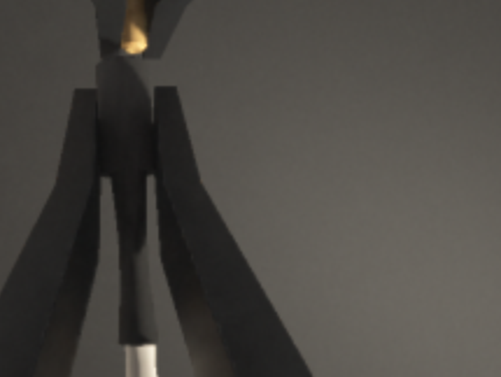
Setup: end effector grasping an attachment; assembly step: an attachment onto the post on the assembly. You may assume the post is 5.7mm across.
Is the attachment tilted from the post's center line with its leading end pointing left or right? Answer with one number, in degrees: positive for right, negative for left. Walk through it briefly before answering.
Leading end at [121, 65]
50 mm back along its center line: [136, 300]
If it were straight, that would be at [127, 299]
The difference has a component of 8.4 px right
At about 5.0 px/mm, that's 8.4 / 5.0 = 1.7 mm
Its tail end leans asin(1.7 / 50) = 2° that way, so its leading end points left
Final answer: -2
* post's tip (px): [133, 50]
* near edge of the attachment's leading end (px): [121, 55]
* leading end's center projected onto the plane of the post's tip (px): [121, 49]
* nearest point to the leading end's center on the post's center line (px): [134, 66]
